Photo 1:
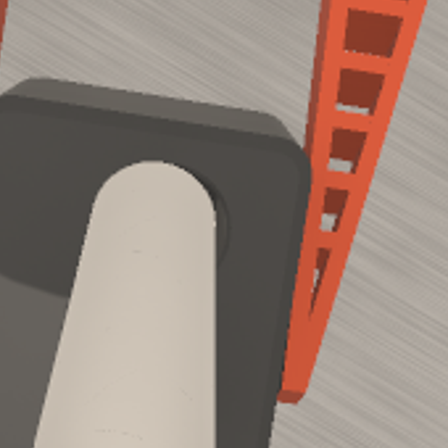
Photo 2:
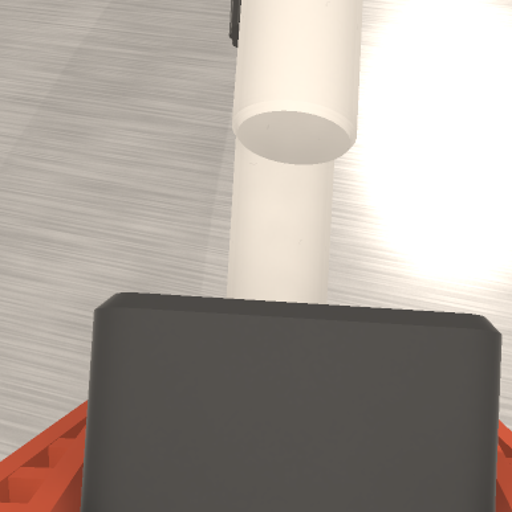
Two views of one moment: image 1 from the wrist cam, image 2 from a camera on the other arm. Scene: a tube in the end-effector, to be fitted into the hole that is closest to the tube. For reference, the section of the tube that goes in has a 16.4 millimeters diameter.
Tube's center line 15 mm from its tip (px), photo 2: [300, 37]
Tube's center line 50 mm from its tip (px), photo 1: [137, 350]
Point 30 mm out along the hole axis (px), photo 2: [282, 97]
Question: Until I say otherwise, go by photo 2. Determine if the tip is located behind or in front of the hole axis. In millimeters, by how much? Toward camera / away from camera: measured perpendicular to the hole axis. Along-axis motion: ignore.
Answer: In front, 4 mm
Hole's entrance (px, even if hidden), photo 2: [270, 315]
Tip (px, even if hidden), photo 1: [153, 220]
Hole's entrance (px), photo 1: [165, 228]
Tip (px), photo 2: [294, 139]
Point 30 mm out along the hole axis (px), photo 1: [164, 260]
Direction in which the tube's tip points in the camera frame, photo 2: [-0.03, 0.98, -0.20]
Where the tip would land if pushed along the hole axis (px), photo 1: [155, 199]
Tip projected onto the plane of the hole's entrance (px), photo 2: [284, 312]
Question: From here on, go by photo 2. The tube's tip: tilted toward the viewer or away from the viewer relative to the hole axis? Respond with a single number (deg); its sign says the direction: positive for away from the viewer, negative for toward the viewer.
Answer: -8
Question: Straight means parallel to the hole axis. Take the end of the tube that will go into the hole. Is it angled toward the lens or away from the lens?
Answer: Toward the lens
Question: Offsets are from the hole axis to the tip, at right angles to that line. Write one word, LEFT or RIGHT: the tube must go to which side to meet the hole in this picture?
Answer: LEFT
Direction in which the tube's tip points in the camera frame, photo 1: [-0.04, -0.41, 0.91]
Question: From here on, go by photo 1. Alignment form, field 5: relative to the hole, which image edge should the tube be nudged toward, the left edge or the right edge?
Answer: Right edge
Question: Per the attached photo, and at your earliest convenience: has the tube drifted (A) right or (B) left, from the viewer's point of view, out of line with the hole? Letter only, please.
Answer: B
